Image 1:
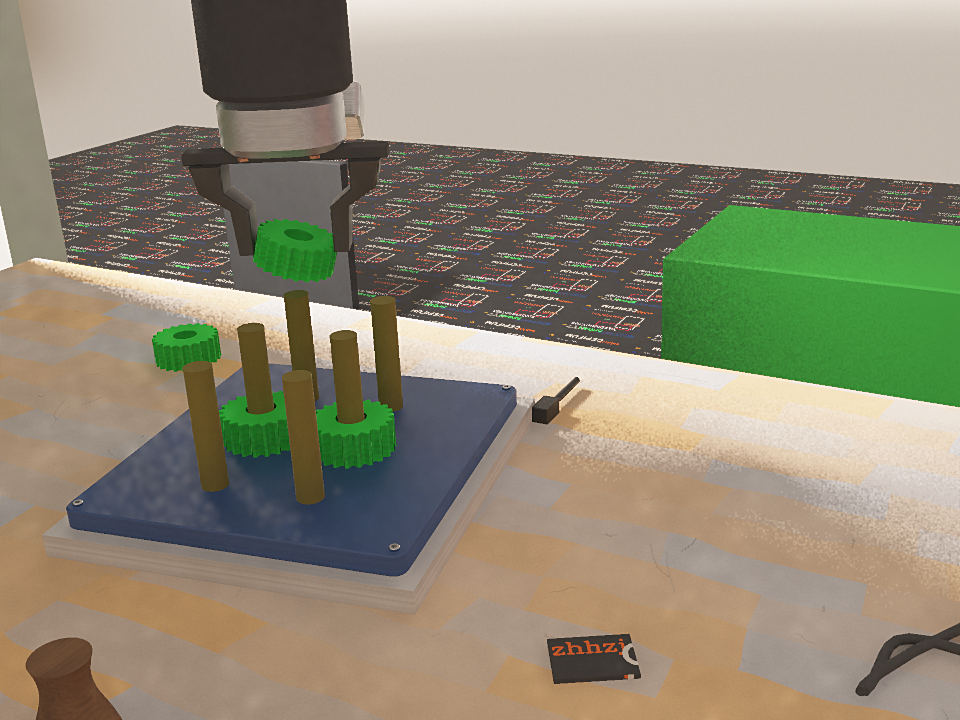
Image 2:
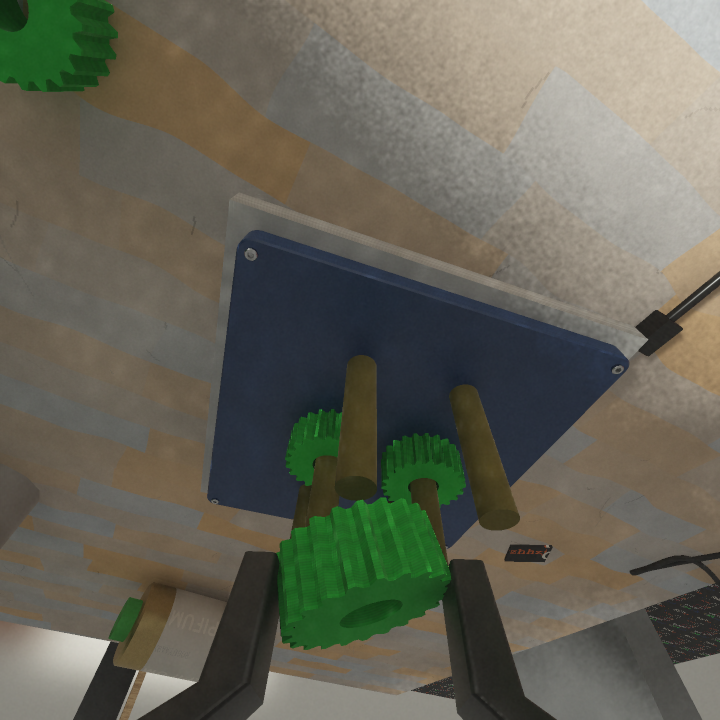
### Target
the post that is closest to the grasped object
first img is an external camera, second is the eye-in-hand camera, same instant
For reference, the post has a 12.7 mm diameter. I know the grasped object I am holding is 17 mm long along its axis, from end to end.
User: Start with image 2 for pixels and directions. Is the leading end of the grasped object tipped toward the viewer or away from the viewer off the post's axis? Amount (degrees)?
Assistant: 2° toward
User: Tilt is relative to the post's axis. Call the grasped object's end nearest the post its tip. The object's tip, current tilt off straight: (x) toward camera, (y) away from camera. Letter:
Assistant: x
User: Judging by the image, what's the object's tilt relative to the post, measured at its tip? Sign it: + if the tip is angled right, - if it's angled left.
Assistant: -16°
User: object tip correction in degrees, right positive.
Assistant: 16
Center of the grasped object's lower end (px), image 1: x=293, y=265
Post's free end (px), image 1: x=295, y=294
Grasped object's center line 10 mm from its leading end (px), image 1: x=296, y=247
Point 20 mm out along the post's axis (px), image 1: x=291, y=256
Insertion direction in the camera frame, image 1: [0.04, 0.92, 0.38]
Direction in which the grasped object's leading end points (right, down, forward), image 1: [-0.24, 0.88, 0.42]
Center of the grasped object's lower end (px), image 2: x=354, y=541
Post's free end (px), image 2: x=355, y=488
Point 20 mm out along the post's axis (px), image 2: x=352, y=557
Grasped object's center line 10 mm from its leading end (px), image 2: x=364, y=582
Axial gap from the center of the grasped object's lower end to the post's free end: 15.7 mm
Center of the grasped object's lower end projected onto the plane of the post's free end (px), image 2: x=356, y=489
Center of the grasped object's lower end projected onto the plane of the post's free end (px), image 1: x=296, y=294
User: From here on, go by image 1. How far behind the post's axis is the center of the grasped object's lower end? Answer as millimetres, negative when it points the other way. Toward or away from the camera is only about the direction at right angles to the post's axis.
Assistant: -0.3
